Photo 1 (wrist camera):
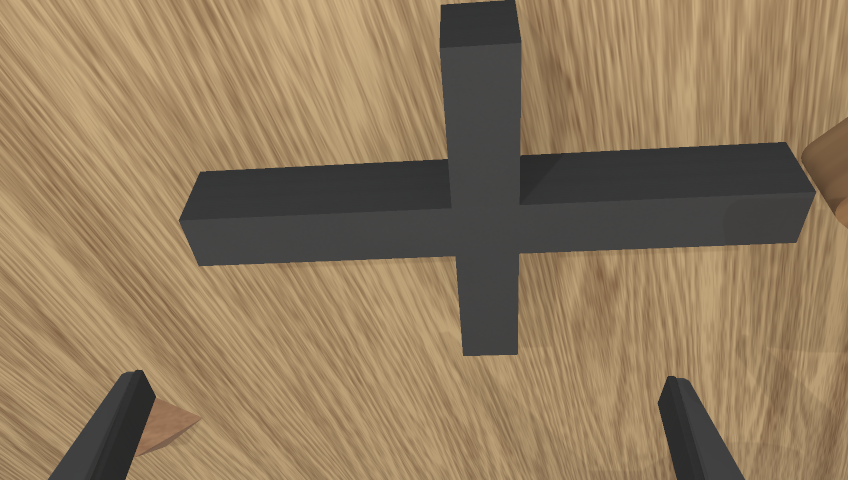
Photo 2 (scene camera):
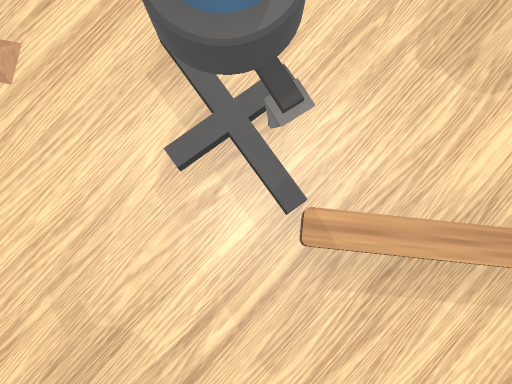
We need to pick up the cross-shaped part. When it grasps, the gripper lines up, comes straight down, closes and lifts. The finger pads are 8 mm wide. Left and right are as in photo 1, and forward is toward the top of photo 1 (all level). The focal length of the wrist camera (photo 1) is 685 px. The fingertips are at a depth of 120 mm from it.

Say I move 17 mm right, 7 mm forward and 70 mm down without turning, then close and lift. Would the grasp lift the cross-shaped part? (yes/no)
yes

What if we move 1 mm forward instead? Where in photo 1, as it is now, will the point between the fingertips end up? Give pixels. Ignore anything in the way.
[402, 382]

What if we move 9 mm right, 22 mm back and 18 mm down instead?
[451, 375]

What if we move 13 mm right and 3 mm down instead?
[473, 375]
